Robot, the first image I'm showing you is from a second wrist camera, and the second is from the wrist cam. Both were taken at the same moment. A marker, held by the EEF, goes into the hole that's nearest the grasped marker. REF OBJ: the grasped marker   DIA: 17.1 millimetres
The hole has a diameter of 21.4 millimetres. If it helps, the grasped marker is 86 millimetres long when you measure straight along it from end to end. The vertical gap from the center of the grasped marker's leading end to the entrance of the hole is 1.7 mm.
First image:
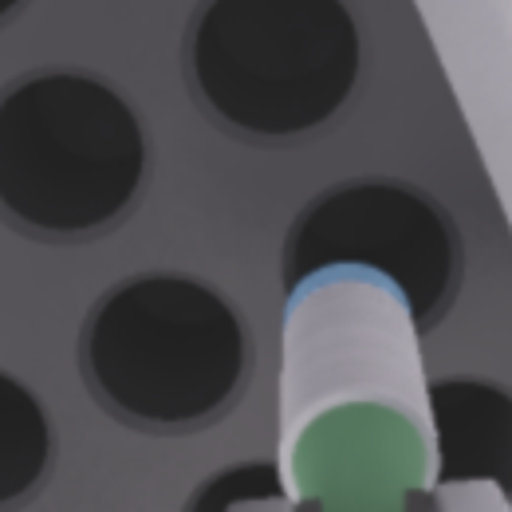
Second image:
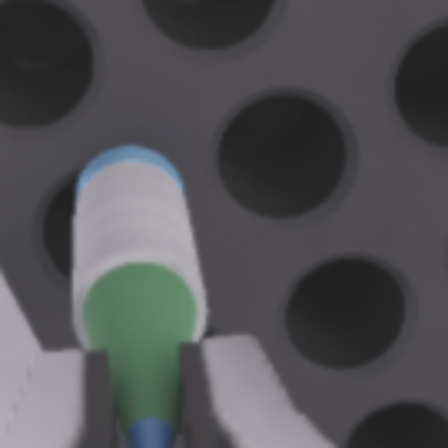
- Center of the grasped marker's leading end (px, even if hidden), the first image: (347, 321)
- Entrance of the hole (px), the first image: (373, 264)
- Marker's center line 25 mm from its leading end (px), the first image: (353, 392)
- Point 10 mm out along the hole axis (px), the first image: (376, 288)
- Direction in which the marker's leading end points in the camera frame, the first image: [-0.06, -0.46, 0.89]
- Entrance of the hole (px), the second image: (107, 235)
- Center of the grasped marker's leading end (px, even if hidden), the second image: (129, 195)
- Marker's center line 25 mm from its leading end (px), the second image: (134, 254)
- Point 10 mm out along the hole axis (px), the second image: (108, 258)
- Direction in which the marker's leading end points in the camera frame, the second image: [-0.06, -0.46, 0.89]
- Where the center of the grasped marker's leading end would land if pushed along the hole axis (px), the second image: (129, 191)
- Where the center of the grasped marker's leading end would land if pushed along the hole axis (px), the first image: (346, 317)
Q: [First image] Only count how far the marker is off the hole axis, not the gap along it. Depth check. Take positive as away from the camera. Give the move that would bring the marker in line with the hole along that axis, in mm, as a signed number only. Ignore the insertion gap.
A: -7.0
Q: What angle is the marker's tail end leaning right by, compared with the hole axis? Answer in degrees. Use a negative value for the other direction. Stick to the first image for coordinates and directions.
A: 0
